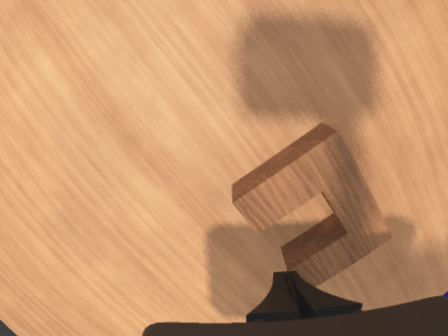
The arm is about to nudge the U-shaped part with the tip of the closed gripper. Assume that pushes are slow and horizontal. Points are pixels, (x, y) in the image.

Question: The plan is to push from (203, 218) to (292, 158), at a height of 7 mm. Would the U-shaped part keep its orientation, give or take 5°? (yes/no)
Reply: no
